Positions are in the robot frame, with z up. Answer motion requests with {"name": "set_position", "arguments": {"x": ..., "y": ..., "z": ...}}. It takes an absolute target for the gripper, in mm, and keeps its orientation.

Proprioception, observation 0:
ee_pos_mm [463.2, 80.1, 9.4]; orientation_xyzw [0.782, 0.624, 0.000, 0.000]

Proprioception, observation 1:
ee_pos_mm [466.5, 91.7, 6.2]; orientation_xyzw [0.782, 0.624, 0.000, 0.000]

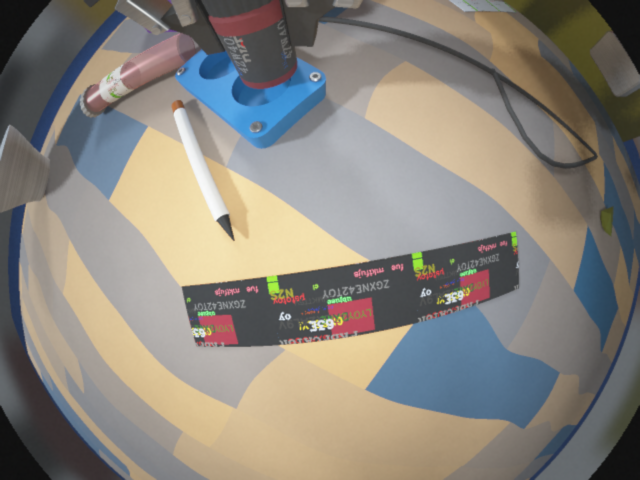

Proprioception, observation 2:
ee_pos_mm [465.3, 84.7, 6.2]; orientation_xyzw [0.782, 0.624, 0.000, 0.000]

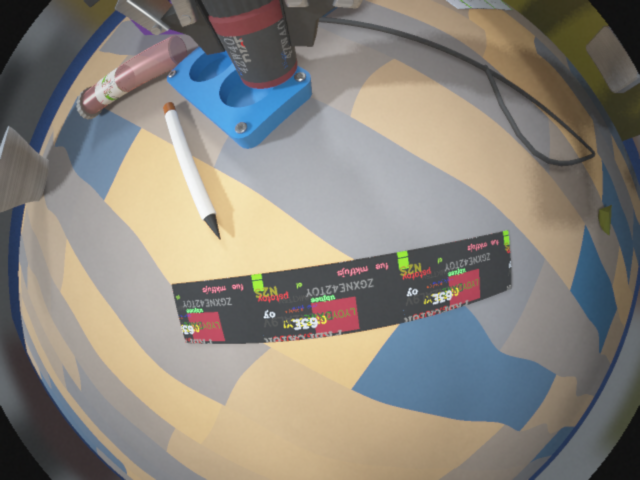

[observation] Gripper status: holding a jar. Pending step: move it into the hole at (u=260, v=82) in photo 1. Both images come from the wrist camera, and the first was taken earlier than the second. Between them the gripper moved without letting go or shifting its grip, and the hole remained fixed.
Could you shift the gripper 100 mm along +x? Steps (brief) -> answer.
Now at [465.3, 84.7, 6.2]
Move by [100.0, 0.0, 0.0]
x: 465.3 + 100.0 = 565.3
y: 84.7 + 0.0 = 84.7
z: 6.2 + 0.0 = 6.2
So: {"name": "set_position", "arguments": {"x": 565.3, "y": 84.7, "z": 6.2}}
